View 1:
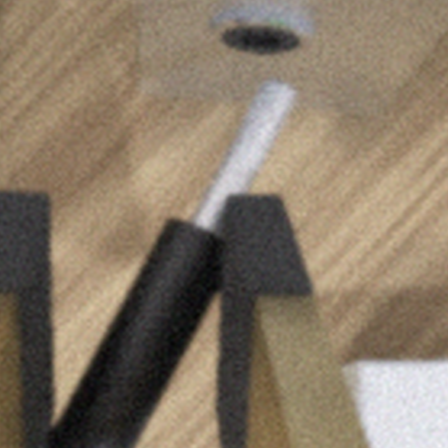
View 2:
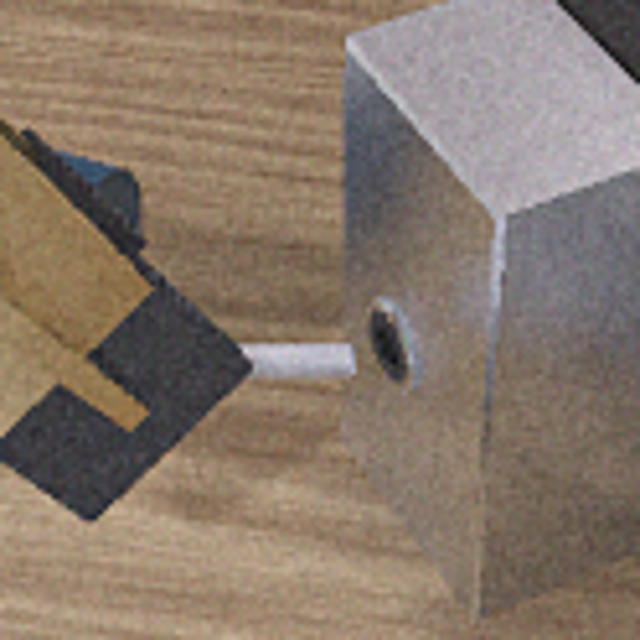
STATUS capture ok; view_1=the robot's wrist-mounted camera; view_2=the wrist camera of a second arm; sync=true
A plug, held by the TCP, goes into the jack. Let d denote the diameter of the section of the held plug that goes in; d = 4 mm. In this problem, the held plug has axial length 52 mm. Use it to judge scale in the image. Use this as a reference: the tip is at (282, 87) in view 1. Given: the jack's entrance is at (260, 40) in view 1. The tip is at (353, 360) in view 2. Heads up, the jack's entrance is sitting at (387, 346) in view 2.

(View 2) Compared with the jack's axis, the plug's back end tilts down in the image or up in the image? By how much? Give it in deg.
Up, 20 degrees
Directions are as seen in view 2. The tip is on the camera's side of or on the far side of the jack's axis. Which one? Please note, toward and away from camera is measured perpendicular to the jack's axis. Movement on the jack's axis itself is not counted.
Camera's side
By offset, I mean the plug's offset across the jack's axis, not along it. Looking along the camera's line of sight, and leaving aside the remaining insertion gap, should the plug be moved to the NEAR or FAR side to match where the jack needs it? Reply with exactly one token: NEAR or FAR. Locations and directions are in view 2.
FAR
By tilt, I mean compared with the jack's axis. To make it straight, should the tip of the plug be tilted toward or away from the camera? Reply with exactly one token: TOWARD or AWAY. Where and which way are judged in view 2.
AWAY
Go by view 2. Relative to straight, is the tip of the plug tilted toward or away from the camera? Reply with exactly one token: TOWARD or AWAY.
TOWARD
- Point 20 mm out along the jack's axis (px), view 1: (245, 227)
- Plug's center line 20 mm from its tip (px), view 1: (192, 255)
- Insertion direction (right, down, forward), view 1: [0.09, -0.99, 0.10]
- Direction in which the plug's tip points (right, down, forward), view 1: [0.47, -0.87, 0.16]
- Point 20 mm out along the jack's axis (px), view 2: (227, 407)
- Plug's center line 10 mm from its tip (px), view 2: (262, 361)
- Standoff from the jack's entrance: 5.6 mm
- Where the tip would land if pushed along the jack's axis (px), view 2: (398, 343)
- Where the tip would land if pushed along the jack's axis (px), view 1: (286, 34)
